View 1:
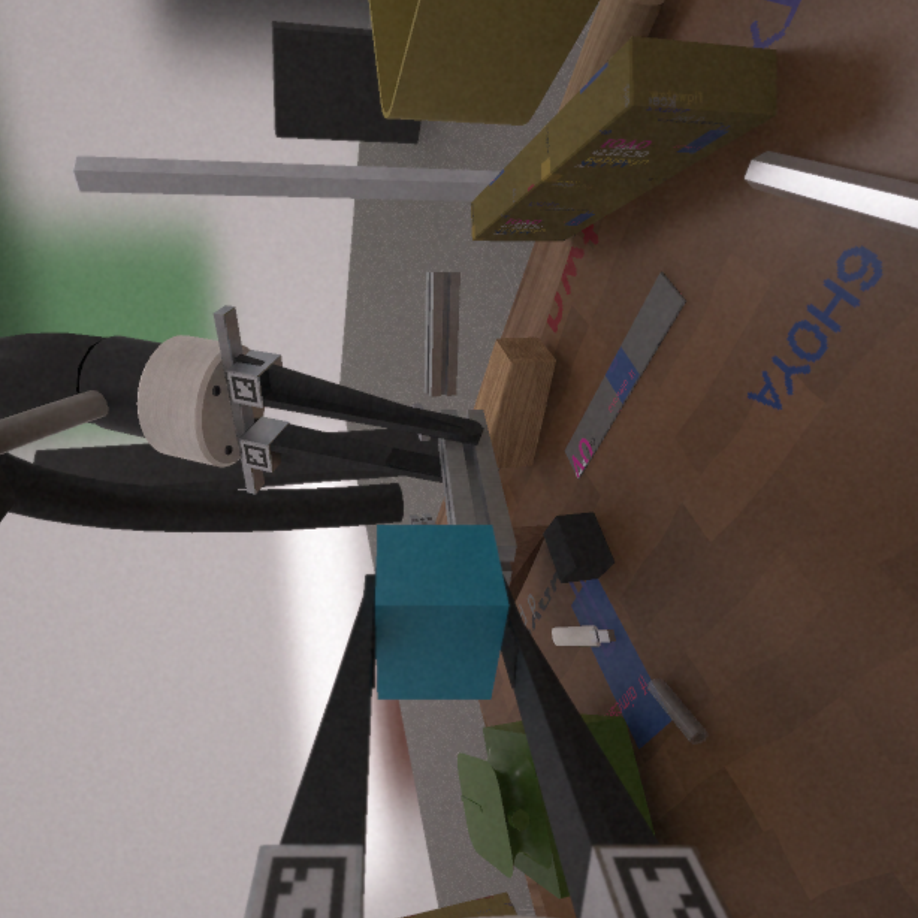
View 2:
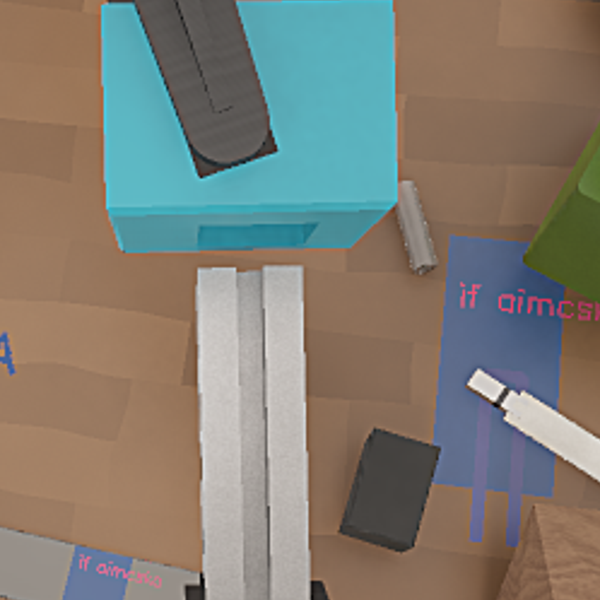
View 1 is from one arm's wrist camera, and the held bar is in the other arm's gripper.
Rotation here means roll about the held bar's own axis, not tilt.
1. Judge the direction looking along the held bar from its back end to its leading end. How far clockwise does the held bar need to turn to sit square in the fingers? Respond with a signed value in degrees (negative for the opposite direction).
0
